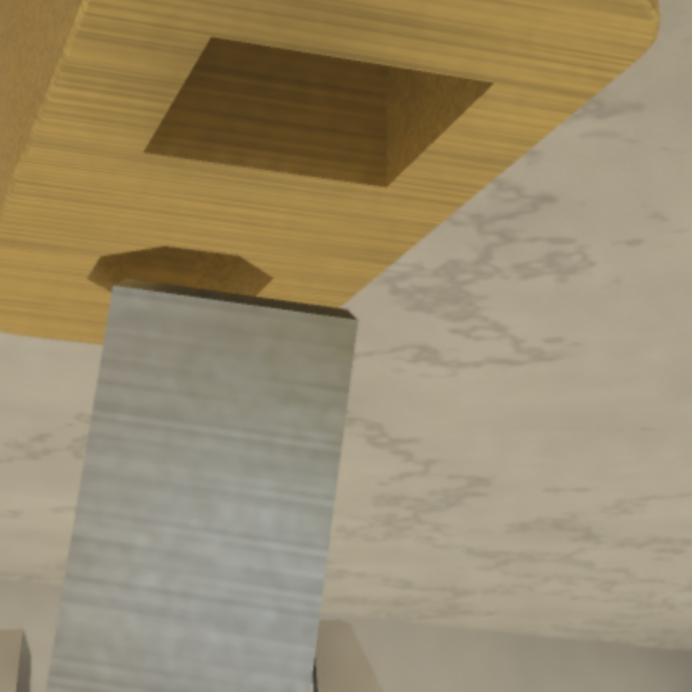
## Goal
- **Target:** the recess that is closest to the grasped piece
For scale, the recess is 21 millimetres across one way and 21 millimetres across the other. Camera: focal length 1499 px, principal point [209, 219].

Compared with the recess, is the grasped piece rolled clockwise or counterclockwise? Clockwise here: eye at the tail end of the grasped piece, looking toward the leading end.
Counterclockwise

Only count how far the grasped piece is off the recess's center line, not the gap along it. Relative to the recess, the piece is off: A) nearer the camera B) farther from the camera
B

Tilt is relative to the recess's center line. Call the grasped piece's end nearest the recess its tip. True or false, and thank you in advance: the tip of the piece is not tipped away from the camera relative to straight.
True

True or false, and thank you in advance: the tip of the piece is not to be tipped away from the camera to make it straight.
False

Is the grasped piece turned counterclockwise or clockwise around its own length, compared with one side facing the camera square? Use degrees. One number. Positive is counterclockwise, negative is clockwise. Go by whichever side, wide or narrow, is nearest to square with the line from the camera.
+3
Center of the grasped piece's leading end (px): [239, 311]
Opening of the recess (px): [307, 119]
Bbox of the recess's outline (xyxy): [142, 36, 494, 187]
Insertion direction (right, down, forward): [0.04, -0.93, 0.36]
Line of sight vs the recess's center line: 65 deg
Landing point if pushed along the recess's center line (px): [243, 174]
